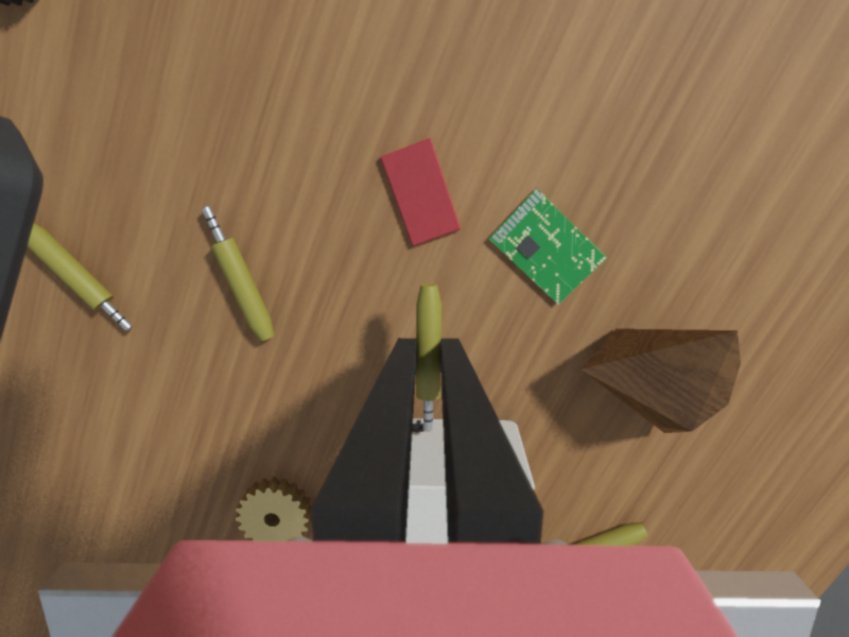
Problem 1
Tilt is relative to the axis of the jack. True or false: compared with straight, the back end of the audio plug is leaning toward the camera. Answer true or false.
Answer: false
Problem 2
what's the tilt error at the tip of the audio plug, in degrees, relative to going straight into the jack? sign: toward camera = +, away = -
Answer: +2°
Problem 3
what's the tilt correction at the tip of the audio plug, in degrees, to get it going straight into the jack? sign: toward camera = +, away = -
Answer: -2°
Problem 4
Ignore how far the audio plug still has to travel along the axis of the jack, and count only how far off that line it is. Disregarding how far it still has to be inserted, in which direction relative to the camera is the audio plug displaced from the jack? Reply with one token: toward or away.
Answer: toward
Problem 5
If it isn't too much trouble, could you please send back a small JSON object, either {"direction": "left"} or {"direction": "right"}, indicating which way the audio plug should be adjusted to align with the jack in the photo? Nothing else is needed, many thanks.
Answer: {"direction": "left"}
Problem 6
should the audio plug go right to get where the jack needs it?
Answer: no
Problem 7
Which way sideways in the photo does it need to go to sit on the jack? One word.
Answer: left
